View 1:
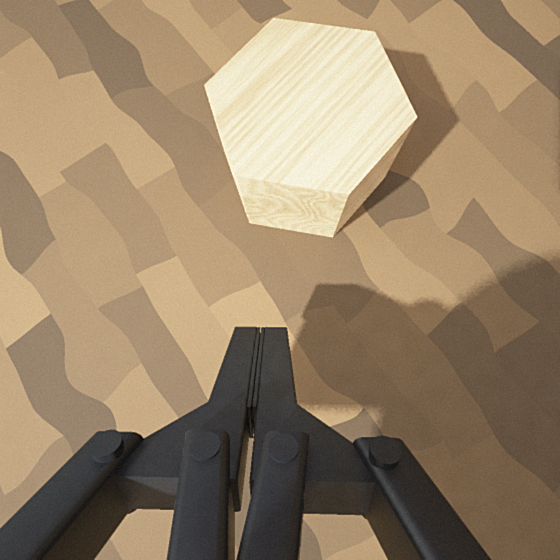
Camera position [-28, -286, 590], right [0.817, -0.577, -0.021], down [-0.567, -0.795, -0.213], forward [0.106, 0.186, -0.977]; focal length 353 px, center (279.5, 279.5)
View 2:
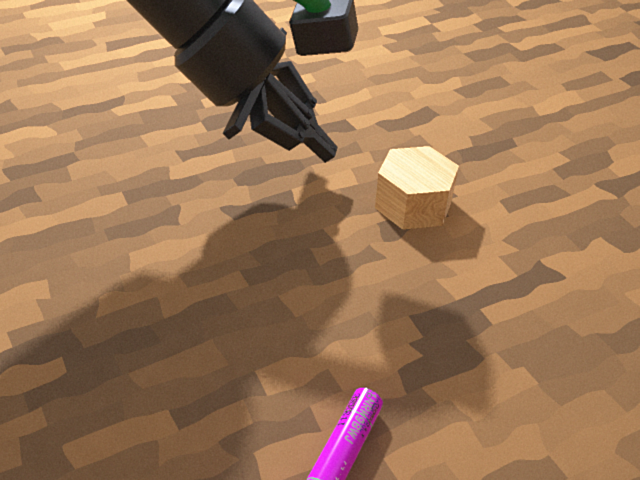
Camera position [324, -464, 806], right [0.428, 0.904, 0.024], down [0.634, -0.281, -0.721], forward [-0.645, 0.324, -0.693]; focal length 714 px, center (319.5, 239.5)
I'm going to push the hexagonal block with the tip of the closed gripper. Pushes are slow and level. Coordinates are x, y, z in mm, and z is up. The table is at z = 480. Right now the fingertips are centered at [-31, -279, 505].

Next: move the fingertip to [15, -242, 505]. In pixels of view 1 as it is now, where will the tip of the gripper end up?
[323, 131]

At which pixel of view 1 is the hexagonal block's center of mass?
[305, 137]

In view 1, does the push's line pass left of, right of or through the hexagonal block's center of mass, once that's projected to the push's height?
Right of it

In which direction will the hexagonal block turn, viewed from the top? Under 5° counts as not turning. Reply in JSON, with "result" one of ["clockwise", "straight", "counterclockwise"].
{"result": "counterclockwise"}

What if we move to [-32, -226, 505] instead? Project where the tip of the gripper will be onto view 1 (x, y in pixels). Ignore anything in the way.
[143, 179]

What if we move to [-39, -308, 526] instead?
[310, 512]

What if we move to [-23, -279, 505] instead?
[288, 322]
